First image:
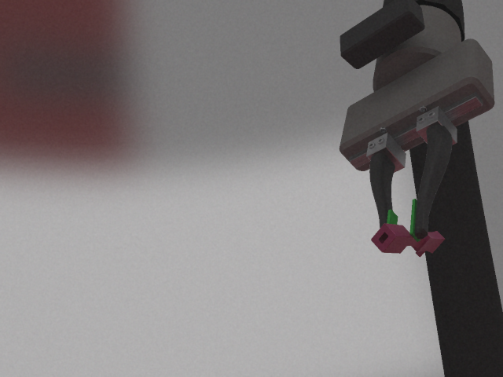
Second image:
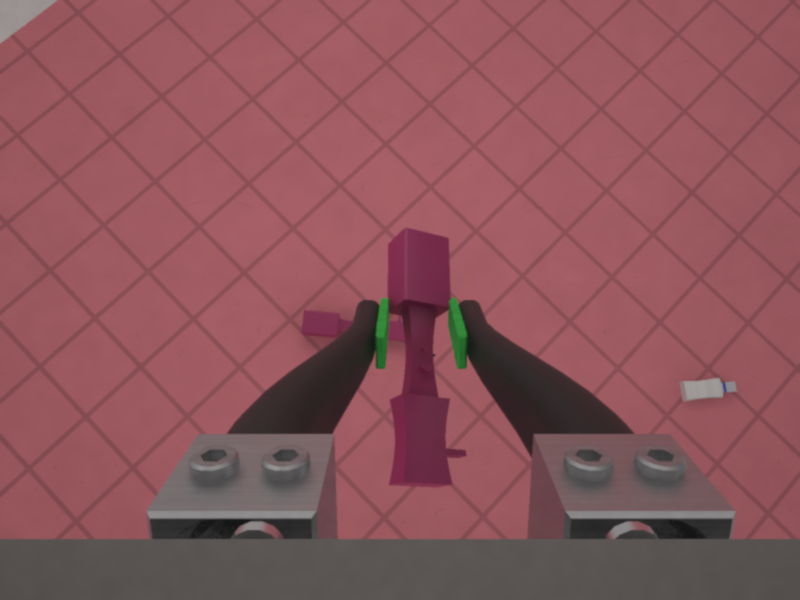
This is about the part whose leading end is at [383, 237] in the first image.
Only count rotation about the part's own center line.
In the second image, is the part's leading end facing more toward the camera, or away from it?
away
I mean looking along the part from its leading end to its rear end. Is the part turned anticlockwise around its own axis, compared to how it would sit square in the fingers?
yes
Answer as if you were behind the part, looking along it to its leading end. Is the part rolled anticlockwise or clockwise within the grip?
clockwise
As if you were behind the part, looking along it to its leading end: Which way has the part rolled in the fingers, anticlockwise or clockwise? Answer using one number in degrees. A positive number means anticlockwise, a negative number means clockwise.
-27
